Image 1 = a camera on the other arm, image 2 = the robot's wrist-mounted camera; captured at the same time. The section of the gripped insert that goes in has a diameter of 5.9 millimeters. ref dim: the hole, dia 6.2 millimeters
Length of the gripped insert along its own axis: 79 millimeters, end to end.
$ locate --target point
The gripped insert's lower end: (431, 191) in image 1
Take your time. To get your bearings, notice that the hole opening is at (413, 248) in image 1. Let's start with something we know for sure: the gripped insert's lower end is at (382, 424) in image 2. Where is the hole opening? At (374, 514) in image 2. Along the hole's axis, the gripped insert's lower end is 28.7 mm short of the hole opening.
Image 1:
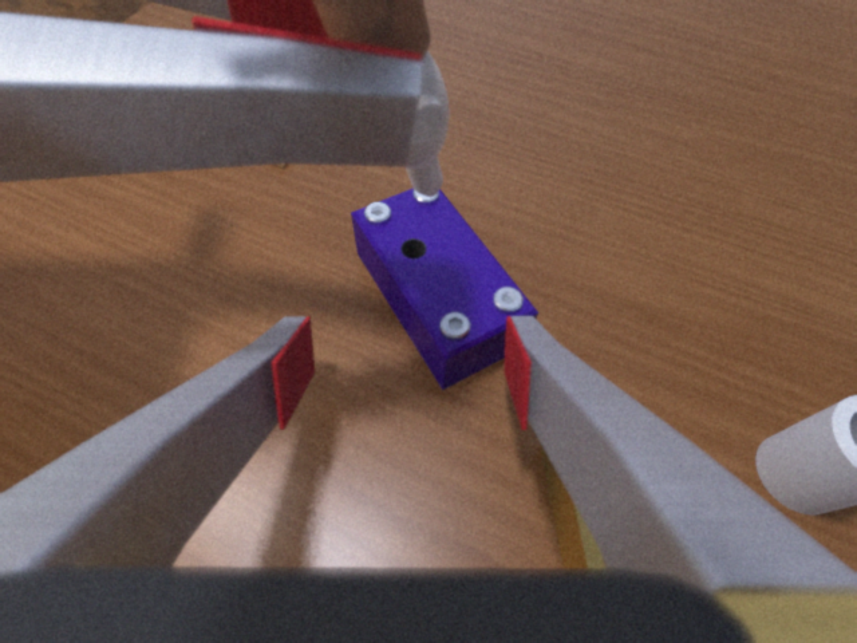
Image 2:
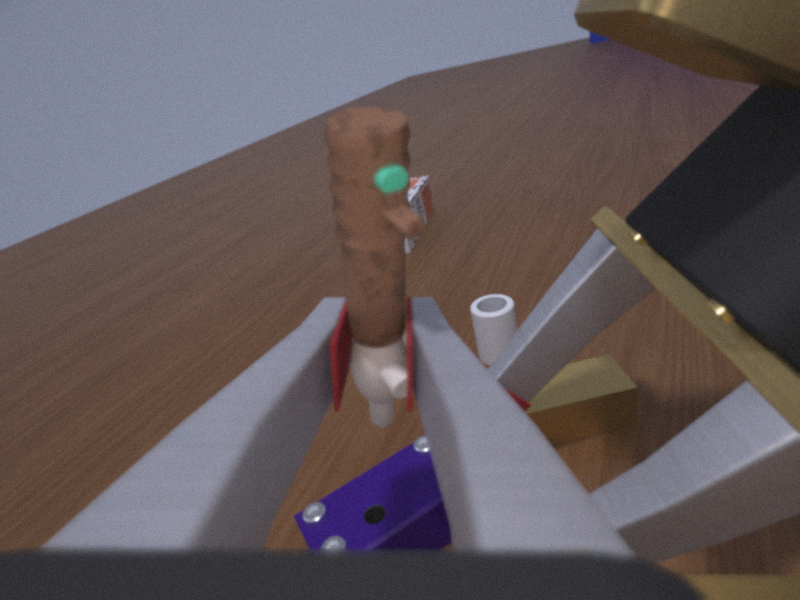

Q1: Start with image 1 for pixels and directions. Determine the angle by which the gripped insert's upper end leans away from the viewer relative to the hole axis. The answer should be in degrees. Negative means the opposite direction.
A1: -12

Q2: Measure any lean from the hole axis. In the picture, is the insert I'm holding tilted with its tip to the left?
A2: No

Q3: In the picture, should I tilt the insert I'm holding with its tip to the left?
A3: Yes

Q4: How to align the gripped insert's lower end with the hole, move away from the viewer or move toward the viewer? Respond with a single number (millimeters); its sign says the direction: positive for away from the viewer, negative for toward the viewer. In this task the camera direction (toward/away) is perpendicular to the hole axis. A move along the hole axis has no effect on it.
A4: 9.1

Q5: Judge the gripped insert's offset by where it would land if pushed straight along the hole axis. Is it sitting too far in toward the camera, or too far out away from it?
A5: Too far in toward the camera

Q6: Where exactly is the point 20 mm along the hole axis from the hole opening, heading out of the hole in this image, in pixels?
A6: (413, 190)

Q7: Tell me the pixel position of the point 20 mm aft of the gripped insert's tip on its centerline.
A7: (408, 120)

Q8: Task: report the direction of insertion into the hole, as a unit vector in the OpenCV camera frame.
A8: [-0.02, 0.51, 0.86]

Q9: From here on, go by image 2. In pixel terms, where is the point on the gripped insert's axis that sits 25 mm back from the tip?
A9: (378, 357)

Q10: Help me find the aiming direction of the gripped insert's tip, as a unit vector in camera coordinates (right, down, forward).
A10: [0.01, 0.77, 0.64]

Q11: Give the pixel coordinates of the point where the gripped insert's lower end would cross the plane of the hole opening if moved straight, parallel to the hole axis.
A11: (405, 498)

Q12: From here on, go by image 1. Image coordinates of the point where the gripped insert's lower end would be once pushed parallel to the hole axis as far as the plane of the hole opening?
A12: (428, 278)

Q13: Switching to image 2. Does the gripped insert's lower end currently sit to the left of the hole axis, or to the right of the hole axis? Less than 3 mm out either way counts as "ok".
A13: right

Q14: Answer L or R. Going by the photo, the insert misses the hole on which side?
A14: R

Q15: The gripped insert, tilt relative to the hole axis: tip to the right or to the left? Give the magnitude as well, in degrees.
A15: 8° left

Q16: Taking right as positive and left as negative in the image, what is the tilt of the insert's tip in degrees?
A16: -8°
